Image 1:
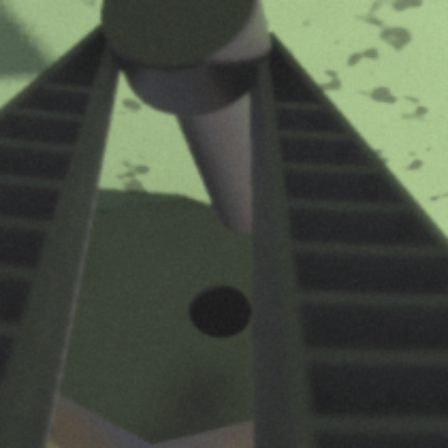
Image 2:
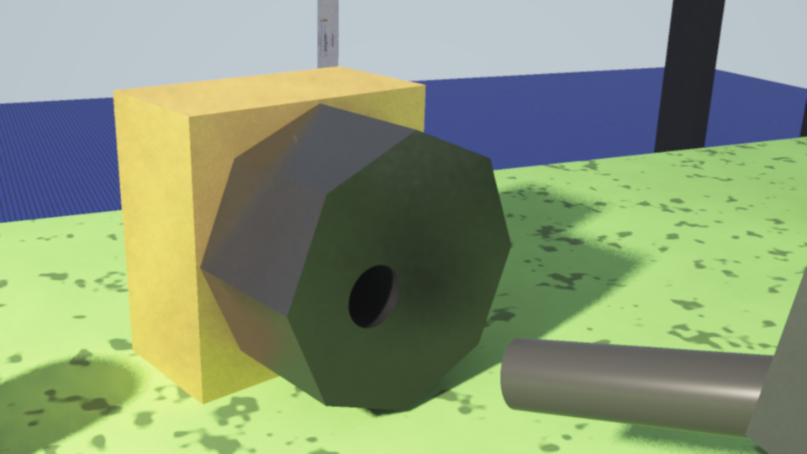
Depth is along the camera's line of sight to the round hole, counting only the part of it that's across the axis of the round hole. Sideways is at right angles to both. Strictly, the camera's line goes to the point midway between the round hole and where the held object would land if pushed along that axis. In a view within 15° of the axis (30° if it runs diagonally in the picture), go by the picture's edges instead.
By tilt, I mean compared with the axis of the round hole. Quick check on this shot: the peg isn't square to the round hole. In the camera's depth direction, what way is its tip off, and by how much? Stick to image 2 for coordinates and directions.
Toward the camera, 4°
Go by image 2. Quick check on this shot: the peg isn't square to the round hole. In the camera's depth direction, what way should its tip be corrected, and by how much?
Away from the camera, 4°
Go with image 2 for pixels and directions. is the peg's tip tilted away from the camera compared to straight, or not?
no
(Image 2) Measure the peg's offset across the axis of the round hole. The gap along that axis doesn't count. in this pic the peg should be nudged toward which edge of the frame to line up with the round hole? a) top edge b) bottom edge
a
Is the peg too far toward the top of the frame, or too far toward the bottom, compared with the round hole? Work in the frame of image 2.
Too far toward the bottom
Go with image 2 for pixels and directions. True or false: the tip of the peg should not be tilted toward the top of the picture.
False
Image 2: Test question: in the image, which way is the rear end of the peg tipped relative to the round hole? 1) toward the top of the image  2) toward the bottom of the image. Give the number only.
1
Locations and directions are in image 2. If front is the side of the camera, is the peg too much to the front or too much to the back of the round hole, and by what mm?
Too much to the front, 1.2 mm.
